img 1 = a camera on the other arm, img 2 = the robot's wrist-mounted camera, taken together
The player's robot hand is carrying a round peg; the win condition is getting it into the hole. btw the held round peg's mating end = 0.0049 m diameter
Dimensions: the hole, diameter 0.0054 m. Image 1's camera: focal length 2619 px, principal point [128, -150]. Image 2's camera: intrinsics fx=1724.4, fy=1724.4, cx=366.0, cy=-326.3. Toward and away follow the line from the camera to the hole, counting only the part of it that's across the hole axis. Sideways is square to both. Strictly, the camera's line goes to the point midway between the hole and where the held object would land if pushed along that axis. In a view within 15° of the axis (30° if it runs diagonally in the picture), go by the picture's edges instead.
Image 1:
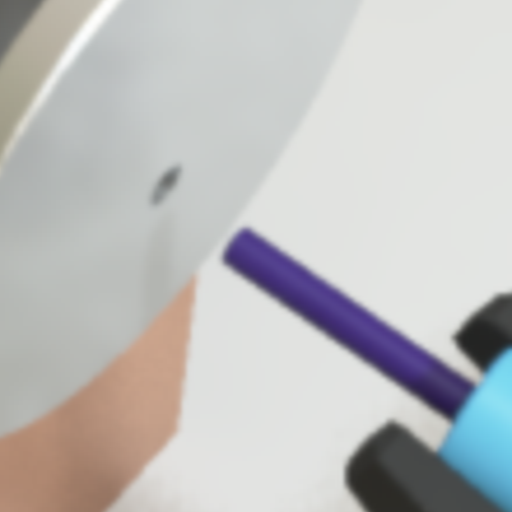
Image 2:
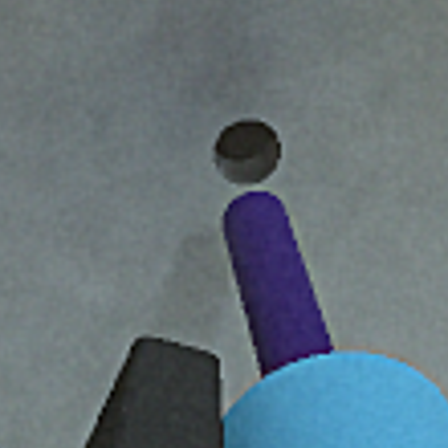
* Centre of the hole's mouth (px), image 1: [165, 185]
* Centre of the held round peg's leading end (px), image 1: [232, 243]
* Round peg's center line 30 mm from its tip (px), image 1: [467, 406]
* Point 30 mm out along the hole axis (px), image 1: [389, 347]
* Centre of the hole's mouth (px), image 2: [247, 152]
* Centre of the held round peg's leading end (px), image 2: [253, 219]
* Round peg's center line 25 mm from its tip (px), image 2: [314, 416]
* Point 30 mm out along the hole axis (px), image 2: [302, 327]
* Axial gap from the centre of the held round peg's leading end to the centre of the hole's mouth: 9.4 mm
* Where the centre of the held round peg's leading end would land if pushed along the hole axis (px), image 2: [239, 171]
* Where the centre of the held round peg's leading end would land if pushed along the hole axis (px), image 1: [164, 194]
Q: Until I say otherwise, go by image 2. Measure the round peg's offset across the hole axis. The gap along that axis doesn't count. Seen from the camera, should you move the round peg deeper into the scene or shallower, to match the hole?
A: Shallower
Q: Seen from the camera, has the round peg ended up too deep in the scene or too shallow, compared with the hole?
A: Too deep
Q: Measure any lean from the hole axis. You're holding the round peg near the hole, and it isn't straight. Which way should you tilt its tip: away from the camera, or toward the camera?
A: away
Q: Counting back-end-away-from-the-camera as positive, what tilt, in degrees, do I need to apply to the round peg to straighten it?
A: -5 degrees
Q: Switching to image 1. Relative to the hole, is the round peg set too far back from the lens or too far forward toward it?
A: Too far back from the lens, 1.4 mm.
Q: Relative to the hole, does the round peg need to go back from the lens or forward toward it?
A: Forward toward the lens, 1.4 mm.
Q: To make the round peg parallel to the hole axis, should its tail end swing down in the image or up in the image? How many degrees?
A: Down, 1 degree
